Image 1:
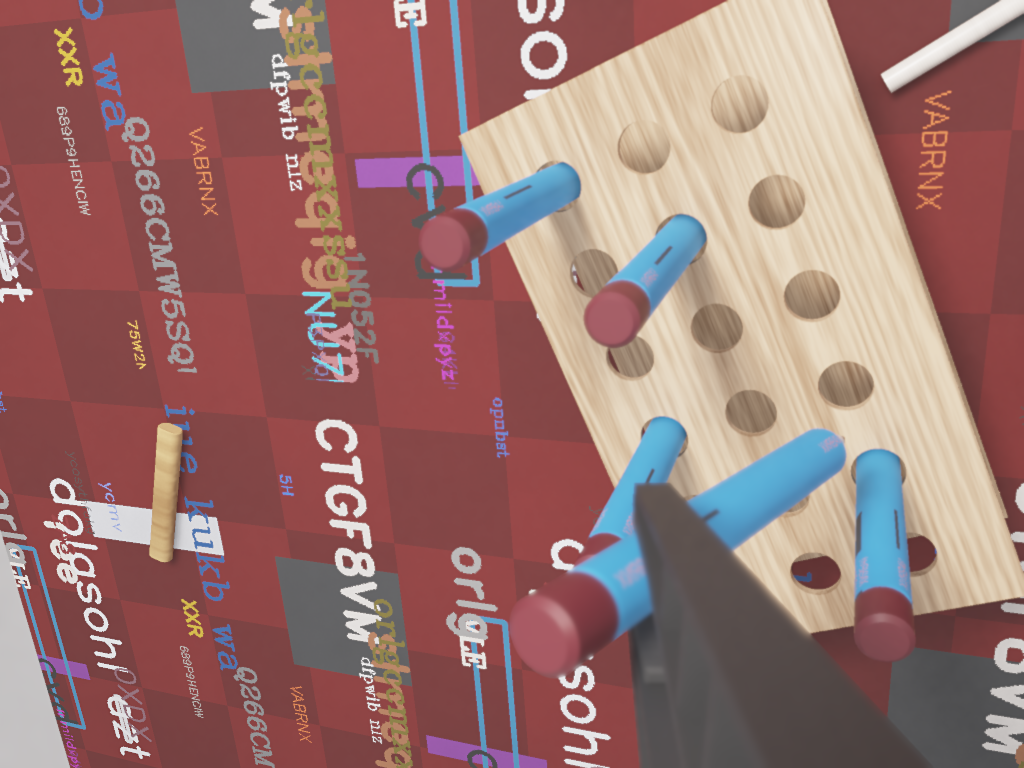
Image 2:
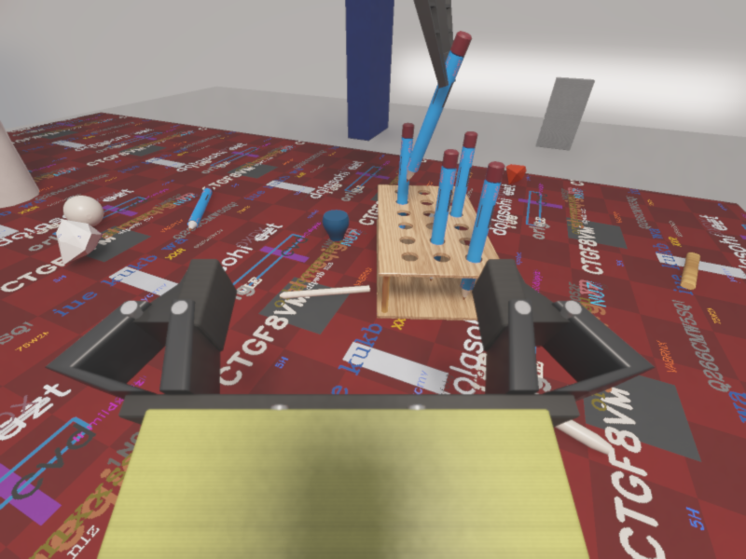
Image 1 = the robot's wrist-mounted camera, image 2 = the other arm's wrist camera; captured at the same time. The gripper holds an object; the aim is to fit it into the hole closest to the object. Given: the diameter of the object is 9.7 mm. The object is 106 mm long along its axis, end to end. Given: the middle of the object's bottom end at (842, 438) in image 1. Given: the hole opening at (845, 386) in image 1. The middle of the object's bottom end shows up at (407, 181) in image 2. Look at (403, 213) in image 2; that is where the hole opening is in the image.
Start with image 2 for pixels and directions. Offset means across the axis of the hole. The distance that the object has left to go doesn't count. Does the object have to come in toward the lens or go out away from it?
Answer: in

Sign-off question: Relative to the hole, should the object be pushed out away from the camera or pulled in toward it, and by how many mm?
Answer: In toward the camera, 1.1 mm

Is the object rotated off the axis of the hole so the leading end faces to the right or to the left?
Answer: Left

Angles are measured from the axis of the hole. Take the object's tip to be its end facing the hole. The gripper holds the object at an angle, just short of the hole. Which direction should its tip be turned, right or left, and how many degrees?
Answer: Right, 14.2 degrees

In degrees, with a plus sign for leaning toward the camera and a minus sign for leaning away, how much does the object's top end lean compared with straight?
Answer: +13.3°
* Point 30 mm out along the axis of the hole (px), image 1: (843, 437)
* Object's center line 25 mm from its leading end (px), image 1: (798, 468)
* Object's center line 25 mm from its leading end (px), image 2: (417, 155)
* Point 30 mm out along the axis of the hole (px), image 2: (406, 179)
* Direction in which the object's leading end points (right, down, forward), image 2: [-0.23, 0.59, 0.77]
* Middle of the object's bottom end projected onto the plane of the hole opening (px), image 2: (404, 212)
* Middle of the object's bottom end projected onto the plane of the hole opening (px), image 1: (844, 390)
